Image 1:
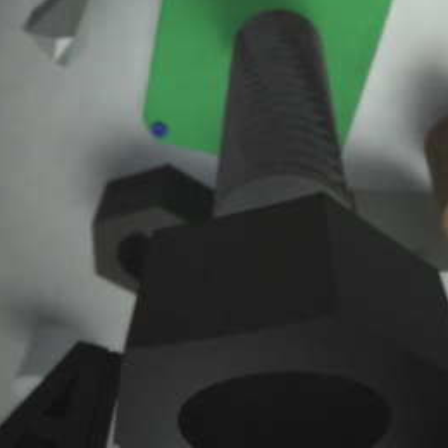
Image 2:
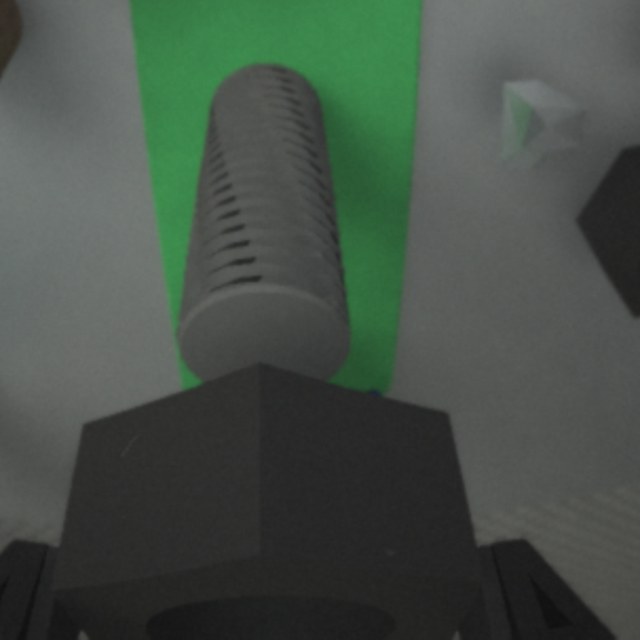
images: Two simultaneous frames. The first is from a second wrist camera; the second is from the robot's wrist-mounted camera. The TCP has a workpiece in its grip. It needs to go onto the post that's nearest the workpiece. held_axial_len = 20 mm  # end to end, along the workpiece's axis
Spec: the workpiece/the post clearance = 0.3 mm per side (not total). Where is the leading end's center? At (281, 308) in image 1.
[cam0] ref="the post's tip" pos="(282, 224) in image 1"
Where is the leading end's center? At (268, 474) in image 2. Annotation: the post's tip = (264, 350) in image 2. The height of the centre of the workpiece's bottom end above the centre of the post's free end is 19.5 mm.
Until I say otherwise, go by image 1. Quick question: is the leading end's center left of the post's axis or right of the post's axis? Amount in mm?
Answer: Left, 0.3 mm
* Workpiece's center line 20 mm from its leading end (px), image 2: (270, 632)

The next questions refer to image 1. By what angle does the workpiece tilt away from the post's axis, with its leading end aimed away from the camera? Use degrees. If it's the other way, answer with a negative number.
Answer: 3

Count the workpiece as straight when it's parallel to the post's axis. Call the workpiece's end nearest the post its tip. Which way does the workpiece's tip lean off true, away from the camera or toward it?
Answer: Away
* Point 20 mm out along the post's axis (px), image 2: (262, 473)

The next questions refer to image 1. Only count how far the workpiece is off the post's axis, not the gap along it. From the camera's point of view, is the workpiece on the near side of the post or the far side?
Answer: The near side.

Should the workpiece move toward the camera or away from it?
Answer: away
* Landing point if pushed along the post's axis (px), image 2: (269, 356)
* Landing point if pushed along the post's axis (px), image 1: (280, 219)
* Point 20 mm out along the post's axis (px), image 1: (284, 316)
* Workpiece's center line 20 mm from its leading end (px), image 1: (284, 425)
